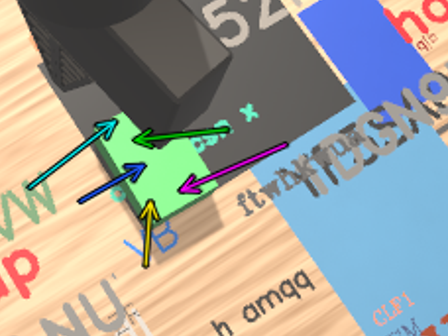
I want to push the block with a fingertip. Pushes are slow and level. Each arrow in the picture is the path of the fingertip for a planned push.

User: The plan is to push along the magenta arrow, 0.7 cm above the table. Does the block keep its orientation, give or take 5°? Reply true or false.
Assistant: false
